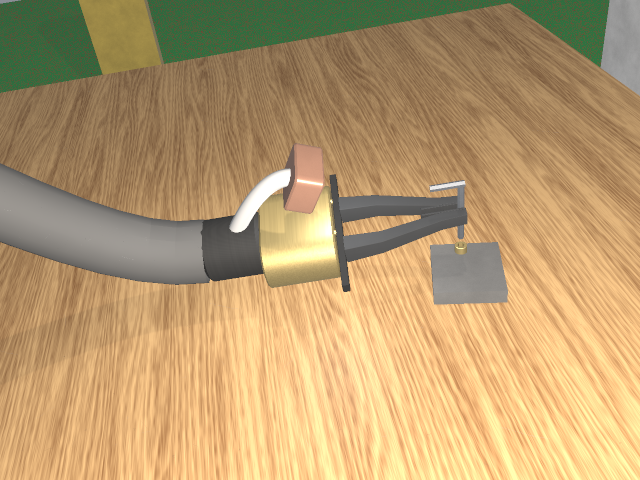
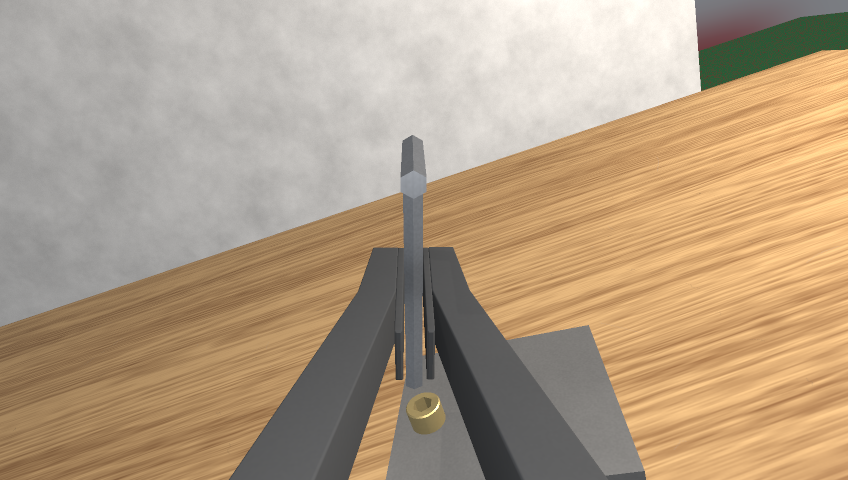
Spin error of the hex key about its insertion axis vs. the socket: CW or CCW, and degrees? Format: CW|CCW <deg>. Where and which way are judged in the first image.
CCW 6.9
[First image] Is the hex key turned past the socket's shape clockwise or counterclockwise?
counterclockwise
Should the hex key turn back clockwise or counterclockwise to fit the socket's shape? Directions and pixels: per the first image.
clockwise
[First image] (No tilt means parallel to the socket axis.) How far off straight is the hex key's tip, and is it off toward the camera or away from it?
17.2°, away from the camera
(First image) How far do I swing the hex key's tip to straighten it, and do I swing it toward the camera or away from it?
17.2°, toward the camera
